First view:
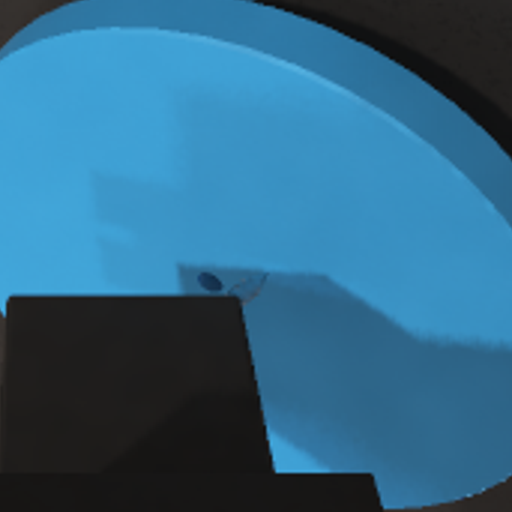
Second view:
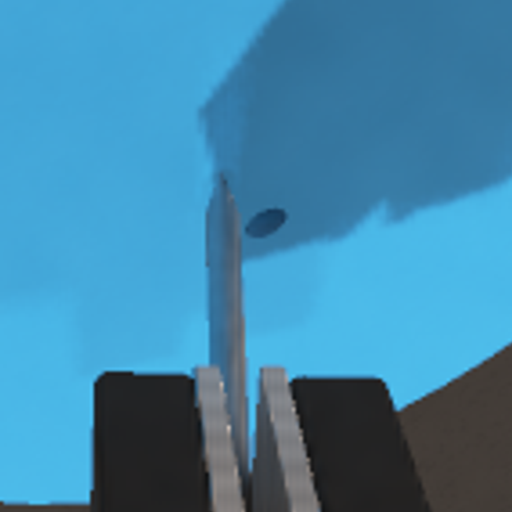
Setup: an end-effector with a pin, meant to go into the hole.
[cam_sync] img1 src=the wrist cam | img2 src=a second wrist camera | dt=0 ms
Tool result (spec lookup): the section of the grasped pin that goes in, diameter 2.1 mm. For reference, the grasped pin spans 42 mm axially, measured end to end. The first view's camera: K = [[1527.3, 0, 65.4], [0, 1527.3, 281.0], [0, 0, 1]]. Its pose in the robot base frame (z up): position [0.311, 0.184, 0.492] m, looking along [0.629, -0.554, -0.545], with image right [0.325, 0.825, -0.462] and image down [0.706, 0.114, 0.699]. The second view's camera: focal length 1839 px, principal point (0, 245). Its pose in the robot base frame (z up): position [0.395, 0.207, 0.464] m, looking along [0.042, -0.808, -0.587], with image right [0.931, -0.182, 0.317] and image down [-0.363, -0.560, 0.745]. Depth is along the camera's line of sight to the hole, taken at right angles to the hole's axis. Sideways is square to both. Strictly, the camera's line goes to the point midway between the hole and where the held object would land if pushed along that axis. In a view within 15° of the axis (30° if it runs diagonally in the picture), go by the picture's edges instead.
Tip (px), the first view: (266, 274)
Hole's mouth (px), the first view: (210, 282)
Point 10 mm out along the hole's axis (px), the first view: (169, 351)
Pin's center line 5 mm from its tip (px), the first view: (242, 293)
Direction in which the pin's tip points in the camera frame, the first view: [0.58, -0.39, 0.72]
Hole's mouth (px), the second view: (266, 223)
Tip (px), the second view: (220, 173)
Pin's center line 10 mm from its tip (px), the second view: (225, 311)
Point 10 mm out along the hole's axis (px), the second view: (330, 341)
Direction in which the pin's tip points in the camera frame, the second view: [0.03, -0.84, 0.54]
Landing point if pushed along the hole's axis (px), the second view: (219, 170)
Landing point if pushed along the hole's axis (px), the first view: (267, 272)

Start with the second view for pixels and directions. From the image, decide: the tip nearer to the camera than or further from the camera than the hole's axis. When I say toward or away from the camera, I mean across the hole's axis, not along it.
Nearer

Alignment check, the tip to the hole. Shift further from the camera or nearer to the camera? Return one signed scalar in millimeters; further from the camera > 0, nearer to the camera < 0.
+8

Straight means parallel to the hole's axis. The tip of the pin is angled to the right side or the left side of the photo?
It is angled to the right side.

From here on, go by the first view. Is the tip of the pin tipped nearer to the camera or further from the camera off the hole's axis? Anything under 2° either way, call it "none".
Further

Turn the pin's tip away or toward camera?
toward

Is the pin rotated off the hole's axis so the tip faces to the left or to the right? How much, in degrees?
13° right

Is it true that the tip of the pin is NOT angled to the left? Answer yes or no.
yes
